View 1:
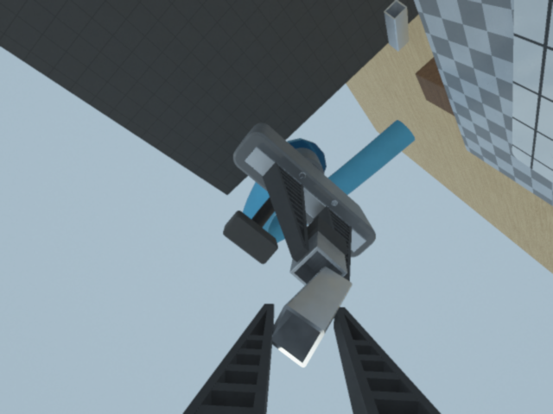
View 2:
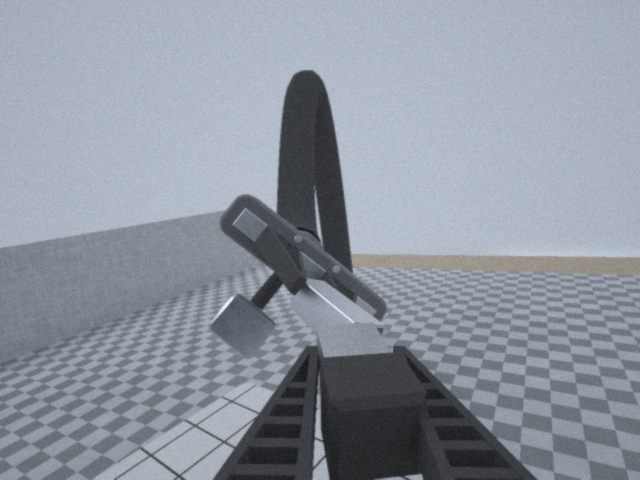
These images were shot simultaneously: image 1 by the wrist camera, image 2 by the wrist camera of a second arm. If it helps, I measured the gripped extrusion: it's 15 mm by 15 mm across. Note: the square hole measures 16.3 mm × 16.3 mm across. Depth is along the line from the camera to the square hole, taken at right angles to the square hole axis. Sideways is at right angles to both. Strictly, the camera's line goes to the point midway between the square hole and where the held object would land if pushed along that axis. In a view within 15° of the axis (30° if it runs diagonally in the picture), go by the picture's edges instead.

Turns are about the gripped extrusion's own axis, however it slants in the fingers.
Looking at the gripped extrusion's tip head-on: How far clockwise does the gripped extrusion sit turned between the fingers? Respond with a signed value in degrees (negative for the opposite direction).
-25
